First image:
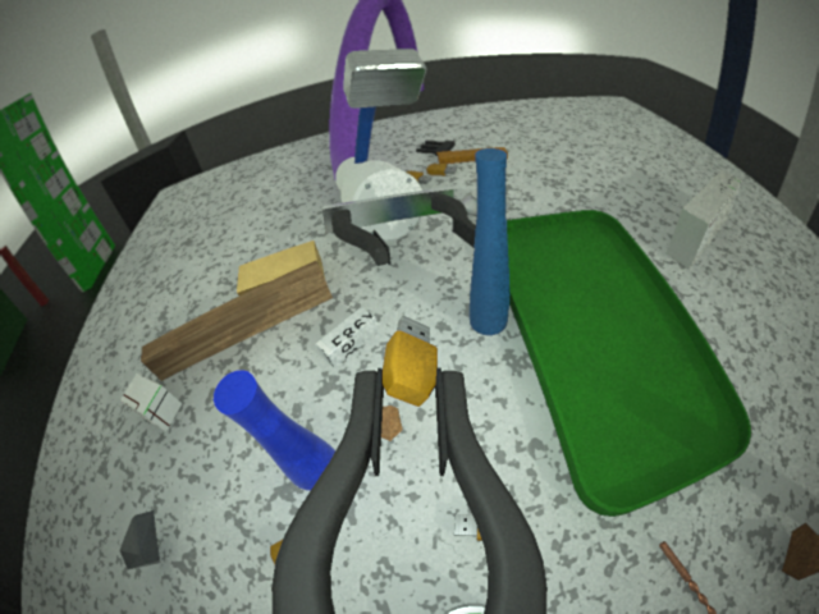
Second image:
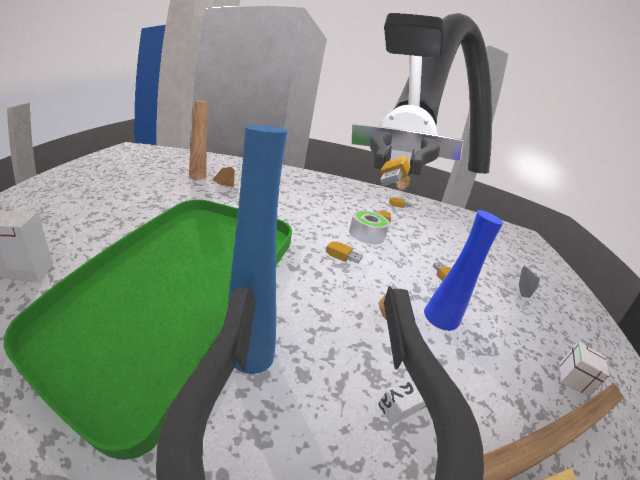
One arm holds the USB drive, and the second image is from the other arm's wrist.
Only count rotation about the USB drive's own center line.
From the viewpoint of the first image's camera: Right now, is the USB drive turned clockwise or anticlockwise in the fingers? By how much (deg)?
clockwise, 28°
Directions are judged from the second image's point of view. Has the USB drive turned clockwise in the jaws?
no
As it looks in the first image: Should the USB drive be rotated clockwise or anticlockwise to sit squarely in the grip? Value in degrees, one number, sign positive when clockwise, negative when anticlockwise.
-28
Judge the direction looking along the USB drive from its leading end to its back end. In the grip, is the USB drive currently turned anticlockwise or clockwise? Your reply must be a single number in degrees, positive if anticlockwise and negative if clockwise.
28
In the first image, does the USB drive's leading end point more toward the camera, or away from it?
away
